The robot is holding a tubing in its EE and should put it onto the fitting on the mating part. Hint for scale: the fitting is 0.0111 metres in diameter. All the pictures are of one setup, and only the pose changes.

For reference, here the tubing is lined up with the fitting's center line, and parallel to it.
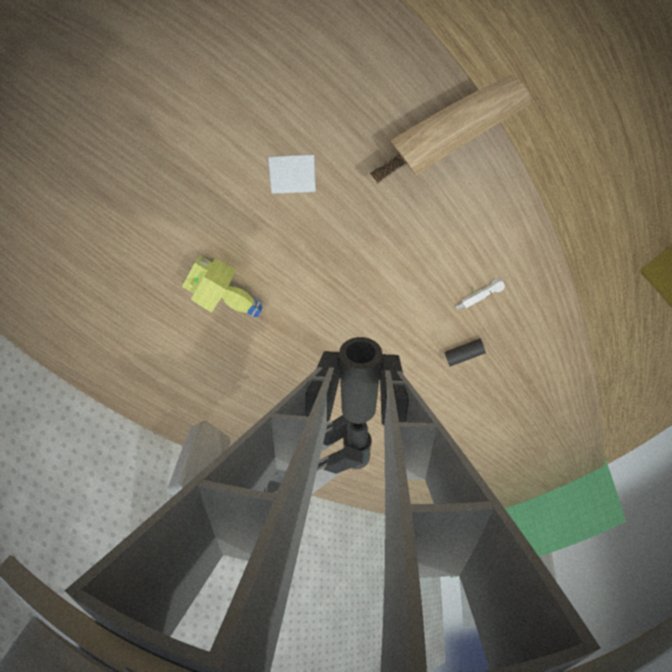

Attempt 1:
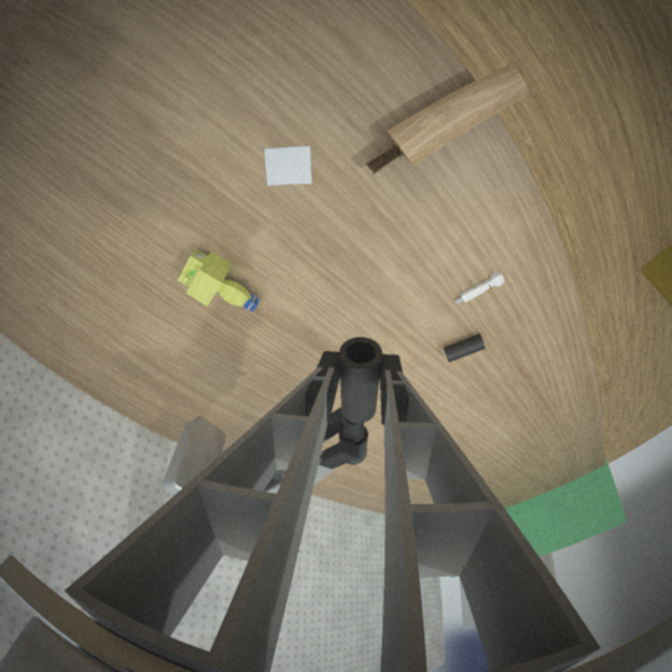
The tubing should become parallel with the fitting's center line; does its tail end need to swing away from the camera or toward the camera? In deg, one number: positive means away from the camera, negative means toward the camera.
0
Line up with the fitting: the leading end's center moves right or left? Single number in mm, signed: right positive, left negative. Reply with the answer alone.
-2
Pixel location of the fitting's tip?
[353, 417]
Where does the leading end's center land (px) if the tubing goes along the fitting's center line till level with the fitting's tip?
[358, 418]
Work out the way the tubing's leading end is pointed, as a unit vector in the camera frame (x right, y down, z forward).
[0.04, 0.71, 0.70]

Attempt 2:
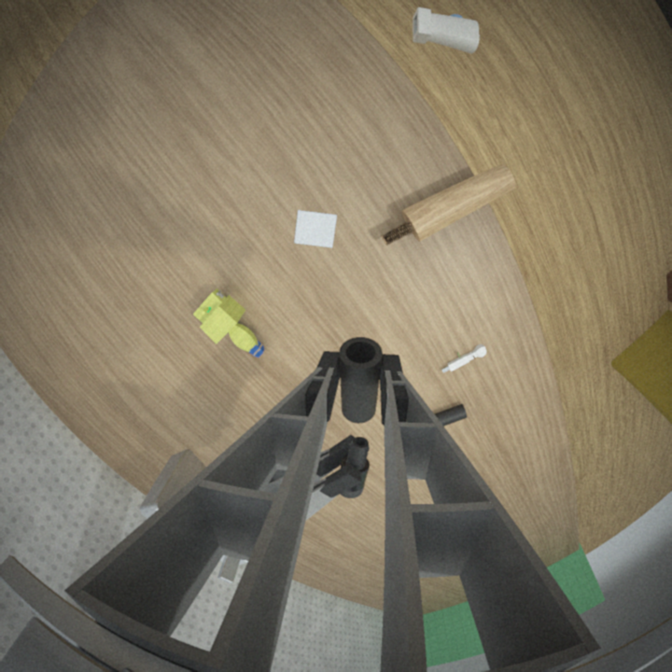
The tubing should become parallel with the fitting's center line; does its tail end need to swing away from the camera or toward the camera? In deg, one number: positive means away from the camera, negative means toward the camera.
+19
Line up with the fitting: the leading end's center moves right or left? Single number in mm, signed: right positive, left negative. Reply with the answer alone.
+4
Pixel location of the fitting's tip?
[360, 442]
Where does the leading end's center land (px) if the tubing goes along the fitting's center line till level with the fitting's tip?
[351, 445]
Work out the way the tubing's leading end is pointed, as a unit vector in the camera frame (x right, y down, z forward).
[0.04, 0.71, 0.70]

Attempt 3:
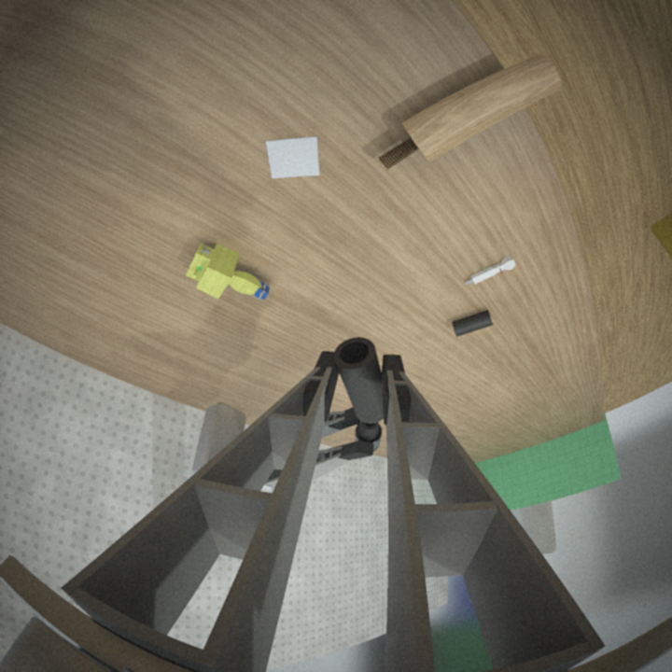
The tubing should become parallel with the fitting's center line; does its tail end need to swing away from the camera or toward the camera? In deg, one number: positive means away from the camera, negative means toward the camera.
-11
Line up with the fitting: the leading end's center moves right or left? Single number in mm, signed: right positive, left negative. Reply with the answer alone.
-1
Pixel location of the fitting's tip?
[369, 422]
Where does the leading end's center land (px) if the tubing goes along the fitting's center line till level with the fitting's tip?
[370, 425]
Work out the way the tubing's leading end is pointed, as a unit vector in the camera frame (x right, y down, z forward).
[0.26, 0.71, 0.66]

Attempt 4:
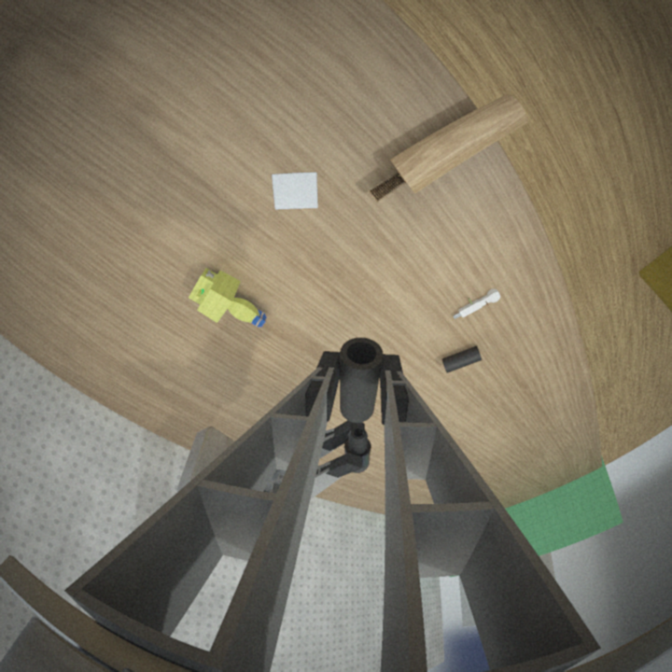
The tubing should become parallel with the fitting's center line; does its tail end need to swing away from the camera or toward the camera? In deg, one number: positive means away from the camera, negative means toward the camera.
+1
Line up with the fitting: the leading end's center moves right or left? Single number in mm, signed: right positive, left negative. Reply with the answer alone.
+1
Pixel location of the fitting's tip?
[358, 432]
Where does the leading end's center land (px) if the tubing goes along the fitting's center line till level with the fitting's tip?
[356, 435]
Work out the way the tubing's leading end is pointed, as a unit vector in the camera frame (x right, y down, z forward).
[0.01, 0.70, 0.71]

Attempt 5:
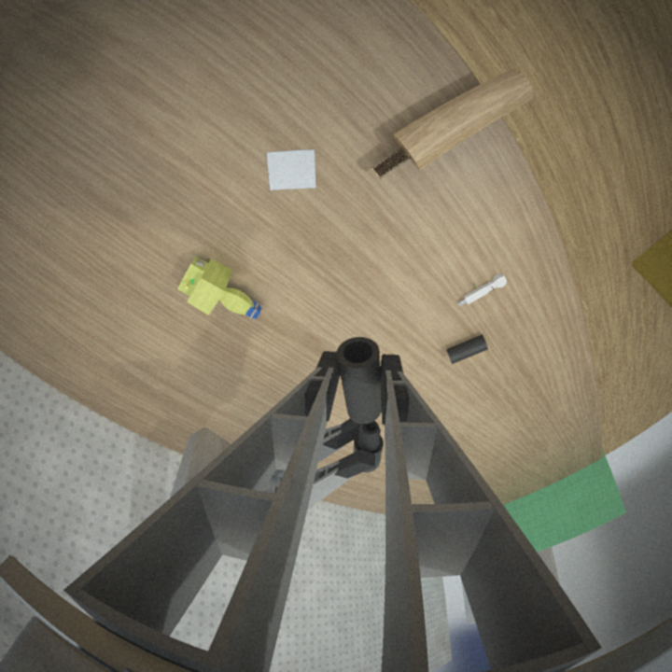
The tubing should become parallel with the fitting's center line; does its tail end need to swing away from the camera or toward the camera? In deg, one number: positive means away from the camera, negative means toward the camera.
0
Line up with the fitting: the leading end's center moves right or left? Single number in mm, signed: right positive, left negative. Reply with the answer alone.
+4
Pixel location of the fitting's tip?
[370, 426]
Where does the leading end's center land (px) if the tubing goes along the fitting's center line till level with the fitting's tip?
[363, 420]
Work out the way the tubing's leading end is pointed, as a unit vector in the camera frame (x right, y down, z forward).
[0.13, 0.72, 0.68]
